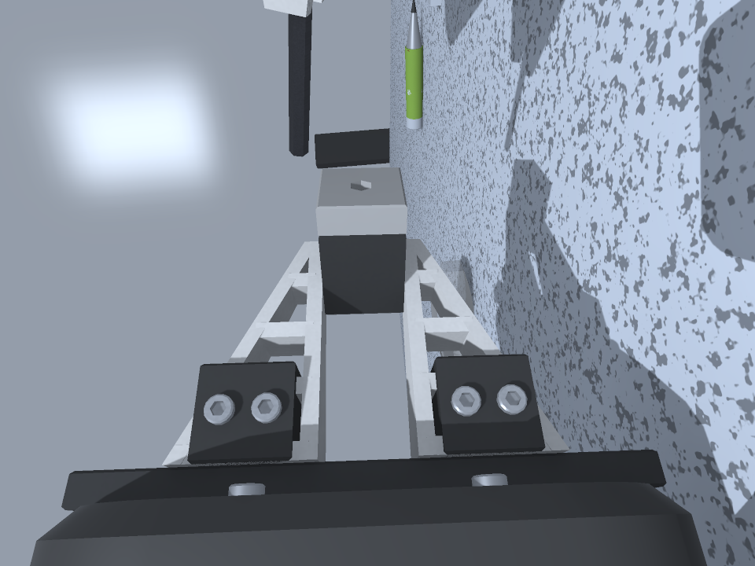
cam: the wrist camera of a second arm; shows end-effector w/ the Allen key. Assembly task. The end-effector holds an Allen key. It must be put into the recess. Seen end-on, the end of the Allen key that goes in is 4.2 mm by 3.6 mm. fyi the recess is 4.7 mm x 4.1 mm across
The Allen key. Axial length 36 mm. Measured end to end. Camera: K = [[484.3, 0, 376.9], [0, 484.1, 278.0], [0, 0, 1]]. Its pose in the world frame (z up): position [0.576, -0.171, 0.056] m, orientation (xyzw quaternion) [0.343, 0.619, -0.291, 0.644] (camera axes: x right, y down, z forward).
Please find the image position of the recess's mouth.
[361, 185]

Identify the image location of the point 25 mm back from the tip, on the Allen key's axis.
[300, 30]

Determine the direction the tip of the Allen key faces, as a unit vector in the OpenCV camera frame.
[-0.12, 0.71, 0.70]

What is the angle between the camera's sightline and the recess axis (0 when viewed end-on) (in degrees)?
64.3°

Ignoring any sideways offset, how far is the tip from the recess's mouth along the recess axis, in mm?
1.5 mm

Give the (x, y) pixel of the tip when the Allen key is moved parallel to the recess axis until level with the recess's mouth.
[299, 158]

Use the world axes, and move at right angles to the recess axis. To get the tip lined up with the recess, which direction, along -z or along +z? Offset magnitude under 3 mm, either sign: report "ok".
-z

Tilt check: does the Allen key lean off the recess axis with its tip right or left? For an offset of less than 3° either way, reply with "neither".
Left

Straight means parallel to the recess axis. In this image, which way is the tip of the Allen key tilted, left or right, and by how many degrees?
Left, 6.4 degrees

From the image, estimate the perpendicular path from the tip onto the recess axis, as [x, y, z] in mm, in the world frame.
[0.8, 13.9, -13.2]

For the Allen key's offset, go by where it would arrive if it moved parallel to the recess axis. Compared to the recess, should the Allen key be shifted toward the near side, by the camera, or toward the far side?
Toward the near side, 14.7 mm.

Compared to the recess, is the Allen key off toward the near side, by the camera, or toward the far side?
Toward the far side, 14.7 mm.

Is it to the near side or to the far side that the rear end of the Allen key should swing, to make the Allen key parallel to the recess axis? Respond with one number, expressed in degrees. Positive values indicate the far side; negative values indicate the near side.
8.7

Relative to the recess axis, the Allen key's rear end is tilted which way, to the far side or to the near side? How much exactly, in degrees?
Near side, 8.7°

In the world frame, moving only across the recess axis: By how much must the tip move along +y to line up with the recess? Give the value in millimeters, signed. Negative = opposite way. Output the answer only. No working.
13.9
